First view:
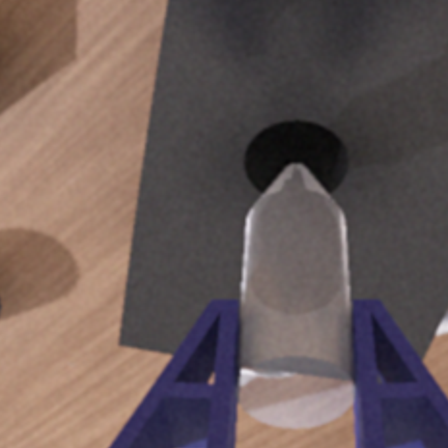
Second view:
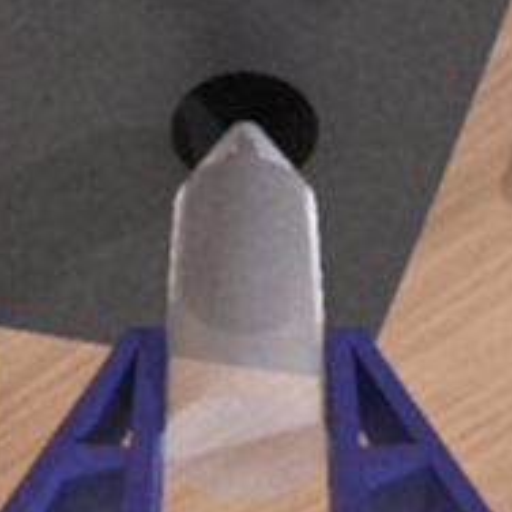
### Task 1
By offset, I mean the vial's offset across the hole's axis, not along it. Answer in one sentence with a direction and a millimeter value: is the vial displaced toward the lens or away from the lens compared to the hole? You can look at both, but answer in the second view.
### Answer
It is displaced 0.9 mm toward the lens.
